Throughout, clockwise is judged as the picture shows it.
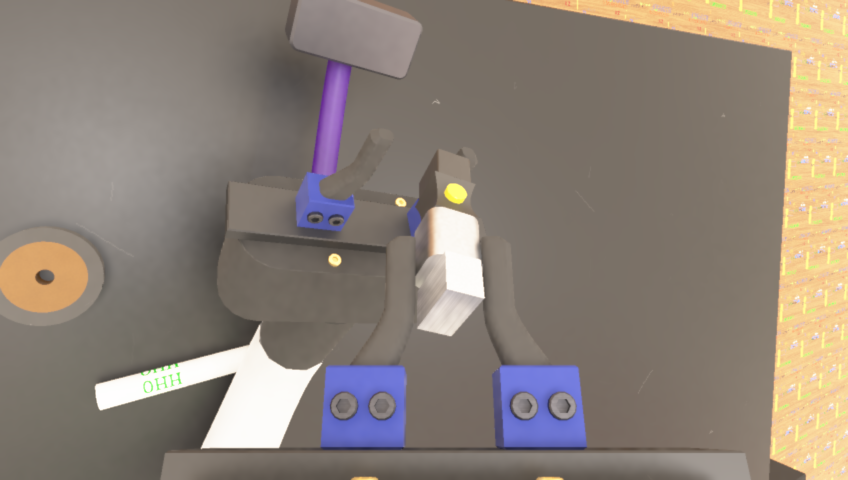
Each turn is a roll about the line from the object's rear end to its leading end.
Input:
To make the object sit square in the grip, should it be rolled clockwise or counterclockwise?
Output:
Counterclockwise
